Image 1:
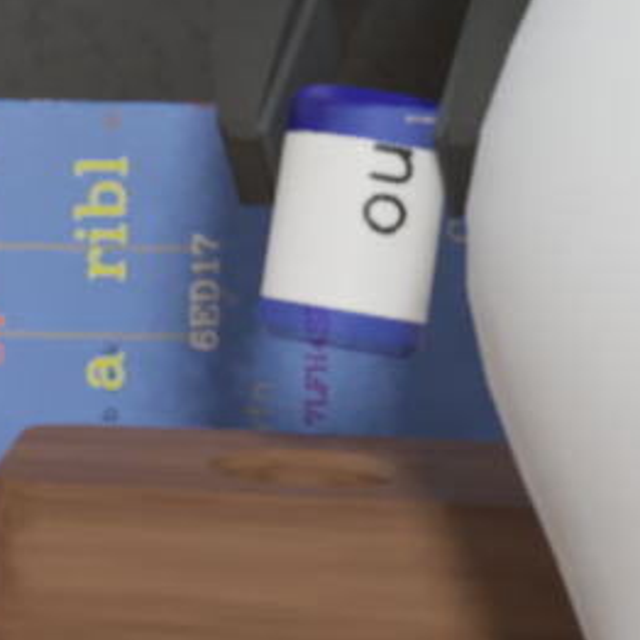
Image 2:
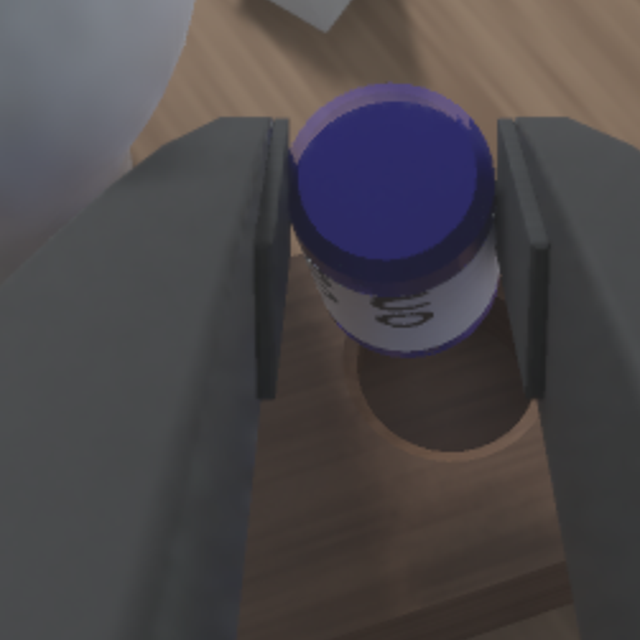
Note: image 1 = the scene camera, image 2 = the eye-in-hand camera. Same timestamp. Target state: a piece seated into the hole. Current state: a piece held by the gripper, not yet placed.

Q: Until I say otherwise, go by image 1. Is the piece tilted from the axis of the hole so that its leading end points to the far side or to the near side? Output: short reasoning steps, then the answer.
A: If it were straight, the piece would be seen about 83° from end-on
It's seen about 89° from end-on
Its rear end leans 89 - 83 = 6° to the far side, so its leading end points to the near side
Answer: Near side
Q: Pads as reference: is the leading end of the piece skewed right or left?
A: Left
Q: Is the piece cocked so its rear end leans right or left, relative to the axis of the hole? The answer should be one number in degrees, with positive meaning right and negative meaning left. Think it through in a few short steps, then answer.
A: Leading end at (337, 346)
30 mm back along its center line: (366, 146)
If it were straight, that would be at (339, 143)
The difference has a component of 27.4 px right
At about 6.83 px/mm, that's 27.4 / 6.83 = 4.0 mm
Its rear end leans asin(4.0 / 30) = 8° that way, so its leading end points left
Answer: +8
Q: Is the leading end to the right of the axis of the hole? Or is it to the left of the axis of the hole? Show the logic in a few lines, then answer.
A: Leading end at (337, 346), hole at (306, 467)
Gap along the axis ≈ 19.0 mm
Pushed straight in, it lands at (336, 476)
Its miss has a component of 29.9 px right
Scale that way ≈ 6.81 px/mm
Offset = 29.9 / 6.81 = 4.4 mm
Answer: Right
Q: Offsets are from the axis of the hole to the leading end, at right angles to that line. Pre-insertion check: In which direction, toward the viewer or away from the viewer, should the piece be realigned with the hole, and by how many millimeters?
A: Away from the viewer, 5.9 mm
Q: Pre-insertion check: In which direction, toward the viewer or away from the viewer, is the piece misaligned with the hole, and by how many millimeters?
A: Toward the viewer, 5.9 mm
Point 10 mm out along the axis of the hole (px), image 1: (307, 401)
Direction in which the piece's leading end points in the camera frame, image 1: [-0.17, 0.98, -0.11]
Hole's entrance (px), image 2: (448, 358)
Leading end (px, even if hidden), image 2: (409, 272)
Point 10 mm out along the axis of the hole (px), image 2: (451, 330)
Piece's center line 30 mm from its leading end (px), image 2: (392, 196)
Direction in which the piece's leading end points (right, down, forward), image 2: [0.10, 0.43, 0.90]
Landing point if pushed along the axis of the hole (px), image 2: (406, 329)
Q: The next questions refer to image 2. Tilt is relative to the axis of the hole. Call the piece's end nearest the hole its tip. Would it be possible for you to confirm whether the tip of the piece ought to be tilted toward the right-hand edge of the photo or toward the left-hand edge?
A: It ought to be tilted toward the left-hand edge.
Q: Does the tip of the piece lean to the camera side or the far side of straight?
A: It leans to the far side, by 9°.
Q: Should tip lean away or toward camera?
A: toward
